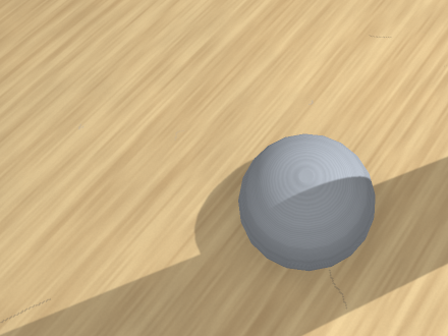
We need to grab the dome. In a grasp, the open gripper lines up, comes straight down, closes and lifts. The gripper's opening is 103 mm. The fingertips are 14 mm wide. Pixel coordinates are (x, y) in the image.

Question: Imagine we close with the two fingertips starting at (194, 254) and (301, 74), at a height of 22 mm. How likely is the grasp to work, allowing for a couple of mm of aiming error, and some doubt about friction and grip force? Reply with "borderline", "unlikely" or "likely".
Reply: unlikely
